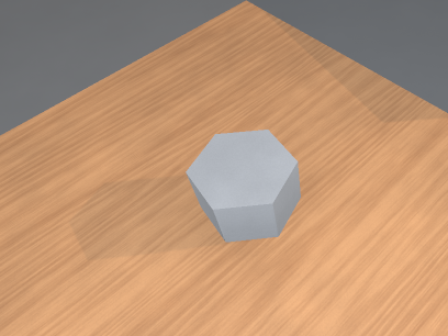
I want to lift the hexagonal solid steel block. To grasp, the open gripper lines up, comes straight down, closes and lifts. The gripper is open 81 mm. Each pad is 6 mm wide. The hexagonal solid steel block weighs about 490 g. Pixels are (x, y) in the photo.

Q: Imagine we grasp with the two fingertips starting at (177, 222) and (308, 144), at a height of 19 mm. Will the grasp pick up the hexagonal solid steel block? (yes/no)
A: yes
